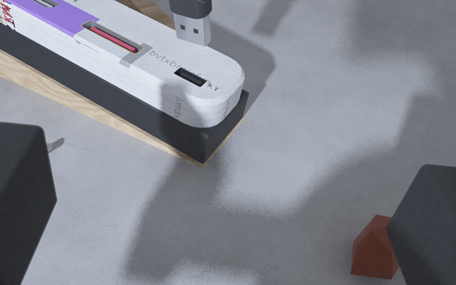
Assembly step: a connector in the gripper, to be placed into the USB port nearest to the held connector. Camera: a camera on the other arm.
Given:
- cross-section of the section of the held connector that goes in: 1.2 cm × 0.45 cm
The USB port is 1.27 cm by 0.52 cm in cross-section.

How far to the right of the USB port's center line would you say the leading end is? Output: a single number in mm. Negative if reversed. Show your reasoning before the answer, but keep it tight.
Leading end at (193, 39), USB port at (190, 77)
Gap along the axis ≈ 17.8 mm
Pushed straight in, it lands at (188, 77)
Its miss has a component of 1.4 px left
Scale that way ≈ 2.57 px/mm
Offset = 1.4 / 2.57 = 0.5 mm
=> -0.5
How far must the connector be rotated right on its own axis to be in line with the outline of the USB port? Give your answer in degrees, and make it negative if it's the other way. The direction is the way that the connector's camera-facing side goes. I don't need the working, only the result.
-3
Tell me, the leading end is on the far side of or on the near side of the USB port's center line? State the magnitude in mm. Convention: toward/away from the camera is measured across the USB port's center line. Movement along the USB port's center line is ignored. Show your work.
Leading end at (193, 39), USB port at (190, 77)
Gap along the axis ≈ 17.8 mm
Pushed straight in, it lands at (188, 77)
Its miss has a component of 0.8 px to the near side
Scale that way ≈ 1.64 px/mm
Offset = 0.8 / 1.64 = 0.5 mm
=> Near side, 0.5 mm
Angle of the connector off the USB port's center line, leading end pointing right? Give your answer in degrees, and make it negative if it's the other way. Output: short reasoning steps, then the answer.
Leading end at (193, 39)
10 mm back along its center line: (191, 14)
If it were straight, that would be at (197, 14)
The difference has a component of 5.5 px left
At about 2.95 px/mm, that's 5.5 / 2.95 = 1.9 mm
Its tail end leans asin(1.9 / 10) = 11° that way, so its leading end points right
=> 11
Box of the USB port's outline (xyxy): [173, 66, 207, 87]
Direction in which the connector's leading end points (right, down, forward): [0.02, 0.64, 0.77]
